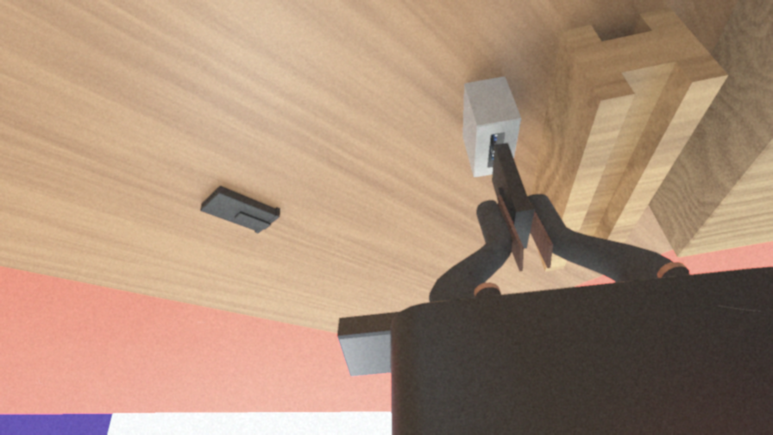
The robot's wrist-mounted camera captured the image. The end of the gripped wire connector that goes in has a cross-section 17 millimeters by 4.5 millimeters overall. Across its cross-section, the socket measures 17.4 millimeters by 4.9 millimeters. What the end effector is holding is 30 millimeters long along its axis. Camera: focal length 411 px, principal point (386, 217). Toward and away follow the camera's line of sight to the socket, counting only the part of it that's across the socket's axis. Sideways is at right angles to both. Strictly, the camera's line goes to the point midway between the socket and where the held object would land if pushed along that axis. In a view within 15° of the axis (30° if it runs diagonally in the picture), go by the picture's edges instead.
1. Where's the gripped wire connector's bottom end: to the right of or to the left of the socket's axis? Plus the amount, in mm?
0.0 mm

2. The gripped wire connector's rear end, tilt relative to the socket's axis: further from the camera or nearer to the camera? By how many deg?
Nearer, 7 deg

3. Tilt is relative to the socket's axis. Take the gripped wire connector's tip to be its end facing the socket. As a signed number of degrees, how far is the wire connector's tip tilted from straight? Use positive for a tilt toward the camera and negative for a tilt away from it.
-7°

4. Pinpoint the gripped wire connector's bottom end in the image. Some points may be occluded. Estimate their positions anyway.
(499, 162)

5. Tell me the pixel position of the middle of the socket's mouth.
(495, 150)

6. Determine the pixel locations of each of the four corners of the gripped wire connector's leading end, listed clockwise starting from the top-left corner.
(494, 143), (508, 141), (504, 179), (491, 180)

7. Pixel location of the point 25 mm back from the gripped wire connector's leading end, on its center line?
(518, 219)

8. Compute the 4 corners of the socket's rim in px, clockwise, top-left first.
(490, 134), (505, 131), (500, 165), (487, 168)

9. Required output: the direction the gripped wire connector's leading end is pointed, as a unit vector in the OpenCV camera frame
[-0.04, -0.76, 0.64]

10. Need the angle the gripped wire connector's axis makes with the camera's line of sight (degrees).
45 deg

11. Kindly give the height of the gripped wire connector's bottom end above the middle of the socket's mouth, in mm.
5.2 mm

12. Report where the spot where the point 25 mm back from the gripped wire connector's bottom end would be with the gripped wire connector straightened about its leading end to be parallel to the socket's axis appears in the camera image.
(519, 224)

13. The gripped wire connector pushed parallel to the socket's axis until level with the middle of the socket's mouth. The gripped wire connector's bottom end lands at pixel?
(495, 150)
